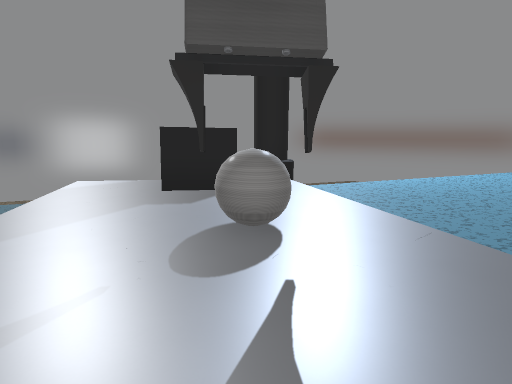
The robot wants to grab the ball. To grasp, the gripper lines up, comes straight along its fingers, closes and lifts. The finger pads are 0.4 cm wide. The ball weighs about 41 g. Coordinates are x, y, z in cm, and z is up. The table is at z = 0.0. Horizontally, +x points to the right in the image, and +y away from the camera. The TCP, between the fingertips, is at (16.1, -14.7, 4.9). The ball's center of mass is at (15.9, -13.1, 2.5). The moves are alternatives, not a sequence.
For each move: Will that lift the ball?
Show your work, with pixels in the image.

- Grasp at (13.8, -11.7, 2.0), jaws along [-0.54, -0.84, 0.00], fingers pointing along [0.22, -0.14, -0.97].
Open fingertips: (193, 197) and (247, 187)
Their height above the table: 2.0 cm
Way in: clear.
The fingers overlap it by 0.8 cm from their tips.
They meet a corner or a slope.
That's too steep for friction to hold.
Answer: No.

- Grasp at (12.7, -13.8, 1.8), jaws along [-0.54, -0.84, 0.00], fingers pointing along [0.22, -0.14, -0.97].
Open fingertips: (168, 205) and (232, 192)
Their height above the table: 1.8 cm
Way in: a finger hits the ball at (231, 177).
Answer: No.
